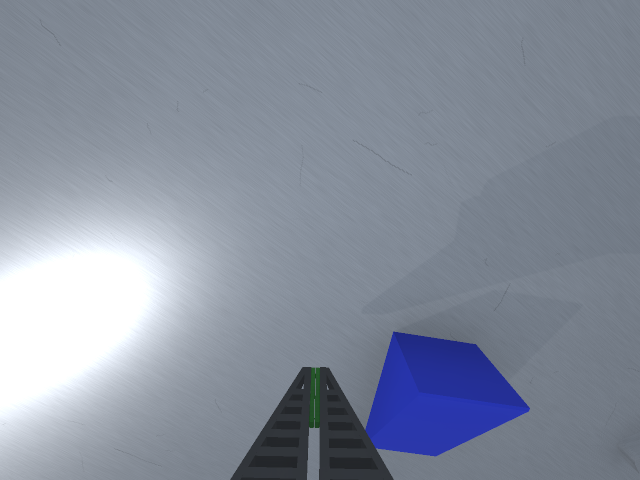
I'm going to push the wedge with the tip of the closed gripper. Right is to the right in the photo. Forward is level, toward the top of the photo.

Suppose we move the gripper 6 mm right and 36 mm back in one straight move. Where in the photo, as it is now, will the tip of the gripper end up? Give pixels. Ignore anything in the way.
(327, 422)

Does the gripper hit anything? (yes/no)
no
